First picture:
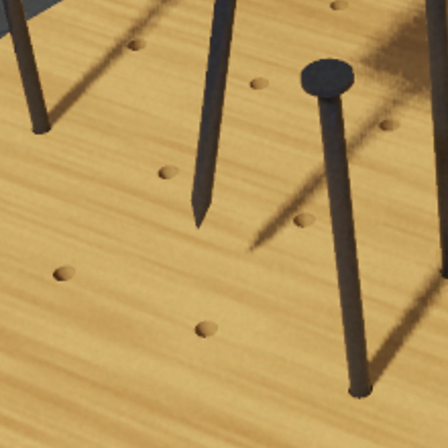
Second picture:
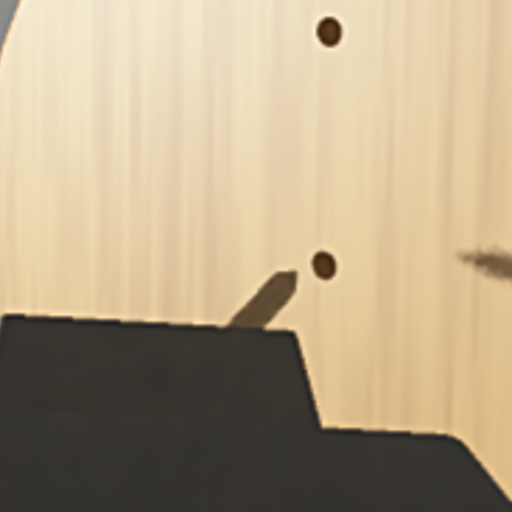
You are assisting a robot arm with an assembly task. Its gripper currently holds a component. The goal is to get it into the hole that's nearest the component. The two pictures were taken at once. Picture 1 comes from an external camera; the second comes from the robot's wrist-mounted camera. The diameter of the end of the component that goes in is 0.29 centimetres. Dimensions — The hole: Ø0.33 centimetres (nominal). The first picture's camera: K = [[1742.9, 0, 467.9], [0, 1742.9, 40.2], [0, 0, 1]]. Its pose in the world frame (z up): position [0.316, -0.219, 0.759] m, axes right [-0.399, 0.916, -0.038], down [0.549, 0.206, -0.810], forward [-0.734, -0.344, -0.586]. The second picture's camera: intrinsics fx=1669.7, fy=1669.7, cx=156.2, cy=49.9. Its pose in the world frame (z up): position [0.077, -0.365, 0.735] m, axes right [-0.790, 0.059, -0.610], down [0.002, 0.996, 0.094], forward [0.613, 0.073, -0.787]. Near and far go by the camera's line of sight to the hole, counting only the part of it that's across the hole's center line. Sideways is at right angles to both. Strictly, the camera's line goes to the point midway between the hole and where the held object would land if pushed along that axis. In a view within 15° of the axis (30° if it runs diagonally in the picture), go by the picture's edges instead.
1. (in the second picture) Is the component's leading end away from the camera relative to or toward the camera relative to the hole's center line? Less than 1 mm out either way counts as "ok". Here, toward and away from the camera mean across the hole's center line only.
Toward
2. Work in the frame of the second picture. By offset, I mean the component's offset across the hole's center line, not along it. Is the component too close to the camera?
Yes.
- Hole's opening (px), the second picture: (324, 265)
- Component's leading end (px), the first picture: (197, 228)
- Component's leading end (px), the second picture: (295, 271)
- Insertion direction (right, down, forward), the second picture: [0.61, -0.09, 0.79]
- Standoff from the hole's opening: 14 mm
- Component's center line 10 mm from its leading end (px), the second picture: (265, 305)
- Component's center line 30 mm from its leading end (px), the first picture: (221, 31)
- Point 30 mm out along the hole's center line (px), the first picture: (177, 164)
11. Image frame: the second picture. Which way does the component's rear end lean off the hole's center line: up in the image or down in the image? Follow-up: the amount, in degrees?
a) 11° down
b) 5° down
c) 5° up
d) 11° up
a
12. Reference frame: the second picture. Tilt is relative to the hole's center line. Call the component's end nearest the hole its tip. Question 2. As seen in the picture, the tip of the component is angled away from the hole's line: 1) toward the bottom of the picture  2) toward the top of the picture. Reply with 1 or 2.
2
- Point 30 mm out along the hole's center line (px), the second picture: (153, 328)
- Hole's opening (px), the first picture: (206, 329)
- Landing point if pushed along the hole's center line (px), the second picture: (365, 246)
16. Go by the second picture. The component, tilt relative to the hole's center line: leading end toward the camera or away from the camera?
Away
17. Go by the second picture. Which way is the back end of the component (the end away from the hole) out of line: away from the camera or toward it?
Toward it
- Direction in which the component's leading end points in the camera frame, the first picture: [-0.17, 0.90, 0.39]
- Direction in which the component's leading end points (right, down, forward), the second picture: [0.36, -0.19, 0.91]
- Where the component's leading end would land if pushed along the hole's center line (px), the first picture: (210, 299)
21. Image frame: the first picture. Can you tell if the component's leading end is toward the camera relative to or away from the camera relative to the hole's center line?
Away
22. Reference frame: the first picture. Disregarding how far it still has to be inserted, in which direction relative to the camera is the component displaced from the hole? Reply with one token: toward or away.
away
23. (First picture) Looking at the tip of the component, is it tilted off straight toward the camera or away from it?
Toward
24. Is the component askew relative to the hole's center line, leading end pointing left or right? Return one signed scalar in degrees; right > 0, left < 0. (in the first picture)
-14
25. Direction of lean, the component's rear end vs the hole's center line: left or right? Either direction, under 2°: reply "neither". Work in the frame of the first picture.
Right
